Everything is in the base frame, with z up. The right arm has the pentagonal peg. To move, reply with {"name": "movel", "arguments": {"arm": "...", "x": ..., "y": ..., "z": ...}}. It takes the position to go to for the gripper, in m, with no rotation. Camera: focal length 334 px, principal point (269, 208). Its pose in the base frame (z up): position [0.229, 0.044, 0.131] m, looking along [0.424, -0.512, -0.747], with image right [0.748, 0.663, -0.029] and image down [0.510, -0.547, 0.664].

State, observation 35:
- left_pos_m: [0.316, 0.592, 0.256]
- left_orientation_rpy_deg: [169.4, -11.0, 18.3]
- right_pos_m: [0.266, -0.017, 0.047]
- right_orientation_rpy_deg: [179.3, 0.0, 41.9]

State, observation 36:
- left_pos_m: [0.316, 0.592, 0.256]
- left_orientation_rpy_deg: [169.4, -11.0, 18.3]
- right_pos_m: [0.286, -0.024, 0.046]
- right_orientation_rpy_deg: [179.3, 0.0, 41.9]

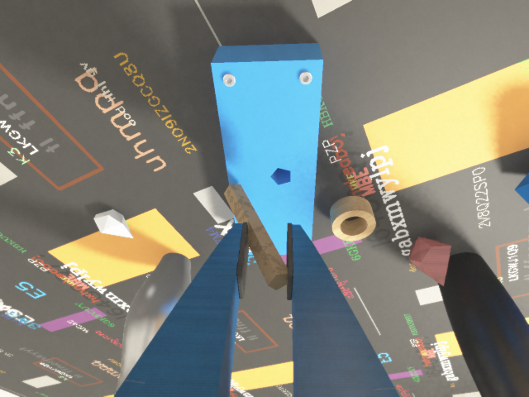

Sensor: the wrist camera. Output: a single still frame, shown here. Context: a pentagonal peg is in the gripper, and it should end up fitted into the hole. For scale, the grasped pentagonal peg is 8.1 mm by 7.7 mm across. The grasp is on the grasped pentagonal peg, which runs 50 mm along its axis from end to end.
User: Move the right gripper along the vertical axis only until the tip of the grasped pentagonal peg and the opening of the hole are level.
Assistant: {"name": "movel", "arguments": {"arm": "right", "x": 0.286, "y": -0.024, "z": 0.043}}
